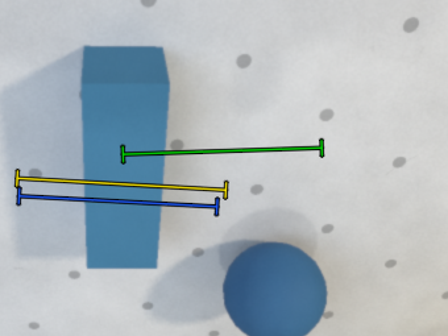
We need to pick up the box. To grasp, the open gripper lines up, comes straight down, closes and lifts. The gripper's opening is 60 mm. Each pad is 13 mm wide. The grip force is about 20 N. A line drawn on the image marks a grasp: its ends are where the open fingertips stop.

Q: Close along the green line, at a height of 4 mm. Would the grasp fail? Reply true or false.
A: true
